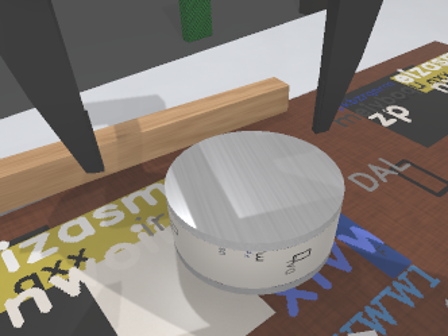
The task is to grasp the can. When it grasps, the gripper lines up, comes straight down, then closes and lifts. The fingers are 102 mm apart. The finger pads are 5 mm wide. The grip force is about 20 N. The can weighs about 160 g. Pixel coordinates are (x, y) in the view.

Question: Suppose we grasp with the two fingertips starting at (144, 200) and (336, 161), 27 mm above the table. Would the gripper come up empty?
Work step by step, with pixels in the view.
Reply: Way in: clear.
The fingers overlap it by 8 mm from their tips.
Width at the pads: 83 mm
Once gripped, the pads press on it about 5° from head-on.
Weight: about 160 g
Center of mass: (254, 204), 9 mm horizontally from the middle of where it's gripped
The pads can hold that.
Answer: No.
